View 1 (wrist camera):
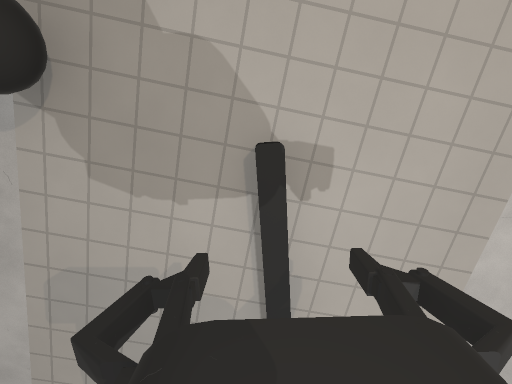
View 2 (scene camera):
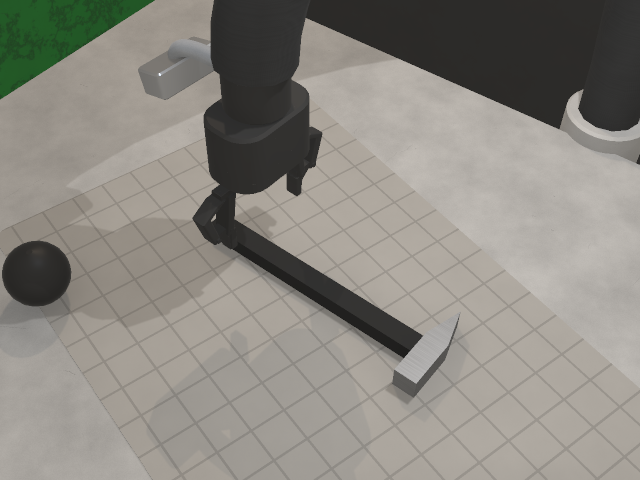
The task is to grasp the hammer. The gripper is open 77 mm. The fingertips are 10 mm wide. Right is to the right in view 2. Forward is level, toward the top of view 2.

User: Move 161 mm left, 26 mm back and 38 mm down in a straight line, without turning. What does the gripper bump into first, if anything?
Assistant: The ball
